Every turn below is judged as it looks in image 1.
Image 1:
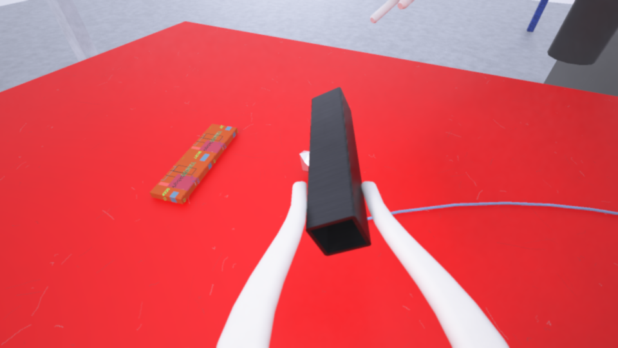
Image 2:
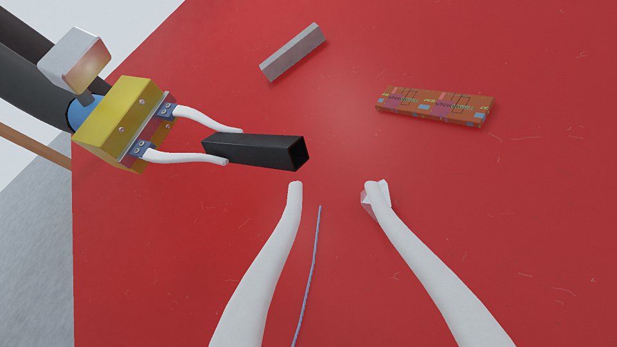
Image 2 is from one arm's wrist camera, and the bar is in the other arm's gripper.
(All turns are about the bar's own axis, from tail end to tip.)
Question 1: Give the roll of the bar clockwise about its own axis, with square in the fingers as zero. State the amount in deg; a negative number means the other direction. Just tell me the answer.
-26
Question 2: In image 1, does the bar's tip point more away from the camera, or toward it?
Away
